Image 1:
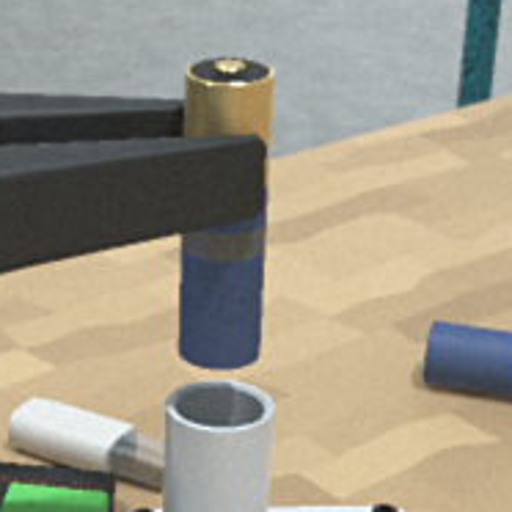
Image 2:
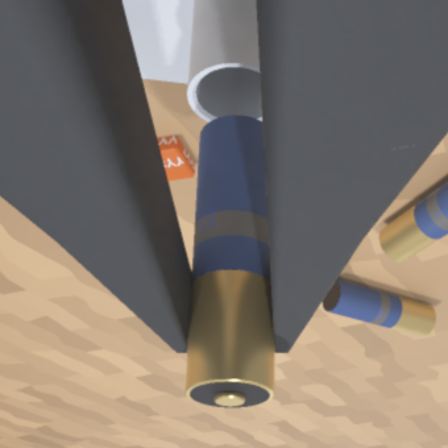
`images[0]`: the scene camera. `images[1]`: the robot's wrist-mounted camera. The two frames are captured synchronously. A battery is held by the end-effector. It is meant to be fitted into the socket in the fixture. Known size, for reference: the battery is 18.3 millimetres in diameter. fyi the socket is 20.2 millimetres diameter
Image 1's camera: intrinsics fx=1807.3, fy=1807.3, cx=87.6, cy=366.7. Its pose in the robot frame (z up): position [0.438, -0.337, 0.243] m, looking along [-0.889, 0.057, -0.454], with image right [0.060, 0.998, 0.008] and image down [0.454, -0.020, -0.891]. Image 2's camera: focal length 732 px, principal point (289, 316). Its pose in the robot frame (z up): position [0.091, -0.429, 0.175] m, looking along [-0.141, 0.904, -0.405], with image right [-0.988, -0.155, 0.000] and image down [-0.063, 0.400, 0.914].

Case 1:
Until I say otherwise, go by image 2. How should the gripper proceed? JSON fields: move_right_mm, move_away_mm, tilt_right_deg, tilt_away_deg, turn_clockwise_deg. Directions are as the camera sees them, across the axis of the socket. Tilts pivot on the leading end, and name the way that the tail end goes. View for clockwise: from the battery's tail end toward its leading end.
{"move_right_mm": -0.7, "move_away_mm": 0.6, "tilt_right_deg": 0, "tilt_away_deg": 0, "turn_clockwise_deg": 0}
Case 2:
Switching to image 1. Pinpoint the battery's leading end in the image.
(219, 353)
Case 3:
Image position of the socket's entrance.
(219, 404)
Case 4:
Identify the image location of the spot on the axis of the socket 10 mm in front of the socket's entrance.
(221, 365)
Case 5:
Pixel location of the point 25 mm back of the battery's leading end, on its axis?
(222, 249)
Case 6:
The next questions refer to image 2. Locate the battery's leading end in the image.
(237, 138)
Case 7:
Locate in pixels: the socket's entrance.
(236, 98)
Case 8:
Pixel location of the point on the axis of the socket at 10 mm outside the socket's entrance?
(235, 130)
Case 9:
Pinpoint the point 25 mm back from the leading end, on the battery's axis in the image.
(235, 227)
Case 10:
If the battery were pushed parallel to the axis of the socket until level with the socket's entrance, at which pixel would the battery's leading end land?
(239, 97)
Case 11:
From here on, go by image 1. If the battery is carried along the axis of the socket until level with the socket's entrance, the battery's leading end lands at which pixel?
(216, 403)
